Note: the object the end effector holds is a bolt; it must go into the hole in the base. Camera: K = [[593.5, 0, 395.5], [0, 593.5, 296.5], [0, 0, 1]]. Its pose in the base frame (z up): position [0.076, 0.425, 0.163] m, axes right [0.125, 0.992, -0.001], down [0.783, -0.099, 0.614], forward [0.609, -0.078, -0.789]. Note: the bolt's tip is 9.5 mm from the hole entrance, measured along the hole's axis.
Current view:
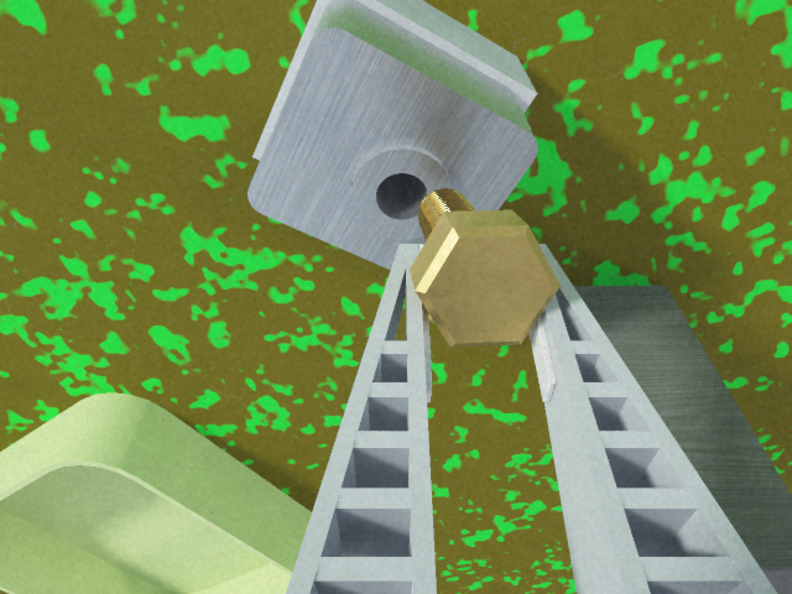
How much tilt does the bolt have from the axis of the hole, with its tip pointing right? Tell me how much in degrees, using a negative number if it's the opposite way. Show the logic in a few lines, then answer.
Tip at (443, 213)
30 mm back along its center line: (472, 262)
If it were straight, that would be at (456, 317)
The difference has a component of 17.9 px right
At about 7.05 px/mm, that's 17.9 / 7.05 = 2.5 mm
Its back end leans asin(2.5 / 30) = 5° that way, so its tip points left
=> -5
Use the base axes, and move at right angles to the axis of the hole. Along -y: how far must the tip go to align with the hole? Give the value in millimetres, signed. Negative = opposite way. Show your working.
Move right ≈ -7.8 mm, along [0.04, 1.00, 0.00]
Move to the far side ≈ 0.9 mm, along [1.00, -0.04, 0.00]
y: -7.8 × 1.0 + 0.9 × -0.04 = -7.8 mm
=> 7.8
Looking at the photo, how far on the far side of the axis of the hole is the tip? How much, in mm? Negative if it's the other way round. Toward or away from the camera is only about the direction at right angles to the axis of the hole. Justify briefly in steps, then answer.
Tip at (443, 213), hole at (401, 197)
Gap along the axis ≈ 9.5 mm
Pushed straight in, it lands at (440, 189)
Its miss has a component of 4.3 px to the near side
Scale that way ≈ 4.49 px/mm
Offset = 4.3 / 4.49 = 1.0 mm
=> -1.0
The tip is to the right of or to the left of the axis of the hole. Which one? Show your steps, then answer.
Tip at (443, 213), hole at (401, 197)
Gap along the axis ≈ 9.5 mm
Pushed straight in, it lands at (440, 189)
Its miss has a component of 39.2 px right
Scale that way ≈ 5.02 px/mm
Offset = 39.2 / 5.02 = 7.8 mm
=> right
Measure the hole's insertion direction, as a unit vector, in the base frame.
[0.00, 0.00, -1.00]
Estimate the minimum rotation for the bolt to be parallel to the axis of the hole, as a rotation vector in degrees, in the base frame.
[6, 16, 0]
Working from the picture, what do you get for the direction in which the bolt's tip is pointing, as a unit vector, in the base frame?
[0.28, -0.10, -0.95]
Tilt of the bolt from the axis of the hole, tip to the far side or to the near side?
far side
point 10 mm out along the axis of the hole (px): (402, 222)
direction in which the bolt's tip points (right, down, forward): [-0.06, -0.36, 0.93]
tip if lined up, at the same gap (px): (402, 221)
